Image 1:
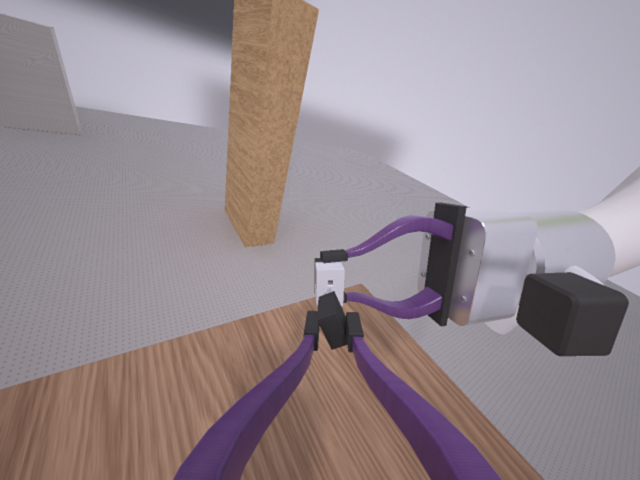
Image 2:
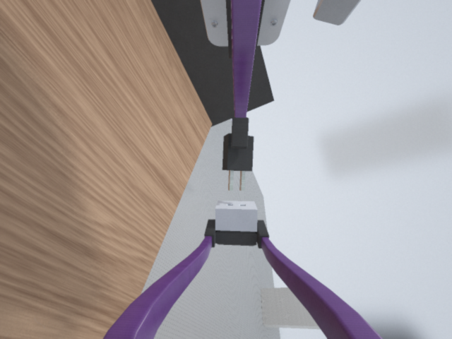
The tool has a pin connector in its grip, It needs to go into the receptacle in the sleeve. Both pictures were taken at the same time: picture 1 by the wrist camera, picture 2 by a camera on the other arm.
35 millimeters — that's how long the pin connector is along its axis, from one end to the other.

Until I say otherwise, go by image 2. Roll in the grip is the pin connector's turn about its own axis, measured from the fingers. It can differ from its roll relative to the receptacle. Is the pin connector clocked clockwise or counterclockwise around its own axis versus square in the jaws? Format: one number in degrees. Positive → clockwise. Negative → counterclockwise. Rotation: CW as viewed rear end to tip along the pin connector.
-24
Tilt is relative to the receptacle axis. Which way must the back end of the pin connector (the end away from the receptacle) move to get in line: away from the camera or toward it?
Toward it
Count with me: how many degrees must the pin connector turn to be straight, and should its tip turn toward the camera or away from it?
7 degrees, away from the camera.
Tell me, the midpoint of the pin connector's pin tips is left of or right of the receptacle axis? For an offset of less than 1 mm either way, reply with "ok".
ok
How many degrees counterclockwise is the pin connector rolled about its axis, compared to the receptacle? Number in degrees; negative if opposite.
24
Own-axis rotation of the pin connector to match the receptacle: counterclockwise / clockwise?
clockwise
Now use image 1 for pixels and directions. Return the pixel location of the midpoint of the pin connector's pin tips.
(332, 296)
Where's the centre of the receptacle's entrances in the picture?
(330, 288)
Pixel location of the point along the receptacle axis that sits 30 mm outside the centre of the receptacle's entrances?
(338, 316)
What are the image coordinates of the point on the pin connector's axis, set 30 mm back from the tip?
(333, 326)
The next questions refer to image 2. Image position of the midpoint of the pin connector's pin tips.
(236, 190)
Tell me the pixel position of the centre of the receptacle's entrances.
(236, 204)
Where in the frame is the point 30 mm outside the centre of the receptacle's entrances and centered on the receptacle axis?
(236, 157)
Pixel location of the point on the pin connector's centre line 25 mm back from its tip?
(237, 151)
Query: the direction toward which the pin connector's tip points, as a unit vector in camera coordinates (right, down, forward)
[-0.04, 1.00, 0.01]
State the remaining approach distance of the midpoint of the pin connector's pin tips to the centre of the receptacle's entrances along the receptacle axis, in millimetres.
9 mm
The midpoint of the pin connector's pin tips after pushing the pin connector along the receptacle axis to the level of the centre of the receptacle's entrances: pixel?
(236, 204)
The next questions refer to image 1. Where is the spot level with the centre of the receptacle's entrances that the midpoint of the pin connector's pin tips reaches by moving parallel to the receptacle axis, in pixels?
(330, 288)
